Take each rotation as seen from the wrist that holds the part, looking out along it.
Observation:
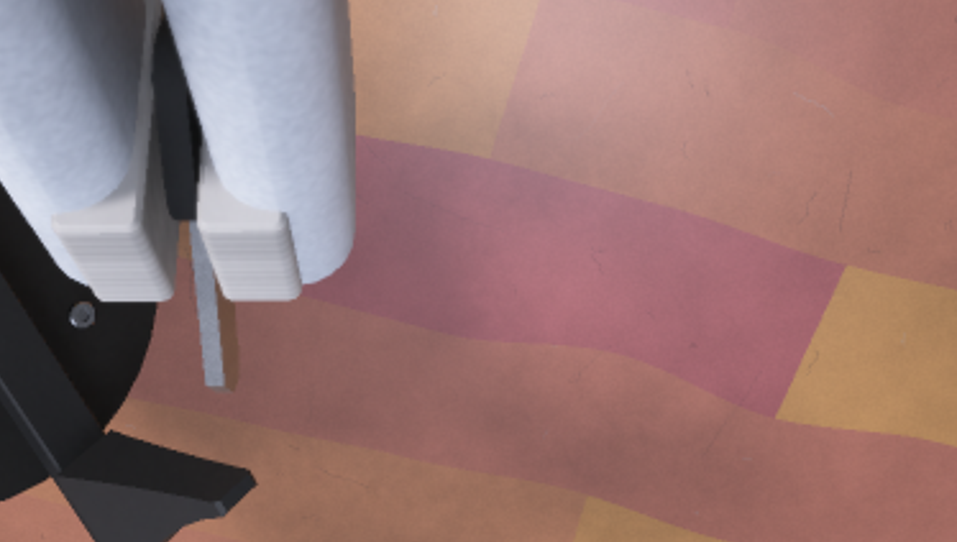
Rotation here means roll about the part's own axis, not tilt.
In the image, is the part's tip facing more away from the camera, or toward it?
away
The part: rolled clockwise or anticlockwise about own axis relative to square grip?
clockwise
